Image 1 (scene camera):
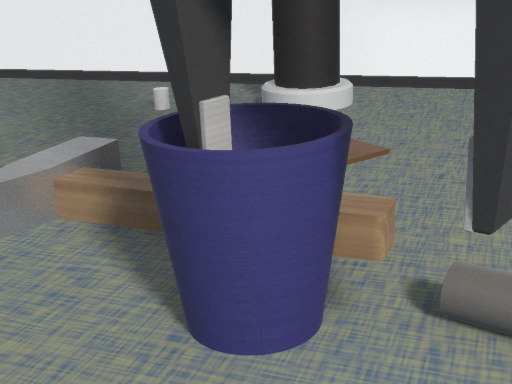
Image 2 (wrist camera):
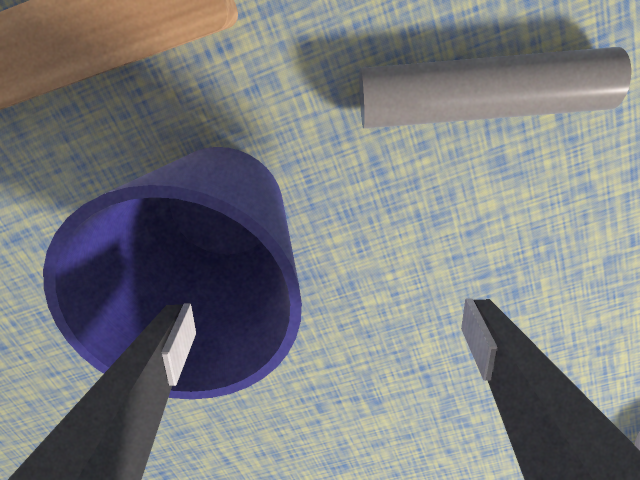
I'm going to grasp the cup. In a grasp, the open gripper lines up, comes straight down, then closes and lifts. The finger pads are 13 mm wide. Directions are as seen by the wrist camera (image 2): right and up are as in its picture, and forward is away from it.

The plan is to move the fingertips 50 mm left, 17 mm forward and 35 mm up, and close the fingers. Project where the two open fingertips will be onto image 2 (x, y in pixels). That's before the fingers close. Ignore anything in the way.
[73, 219] and [315, 214]

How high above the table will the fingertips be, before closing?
36 mm

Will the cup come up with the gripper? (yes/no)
yes
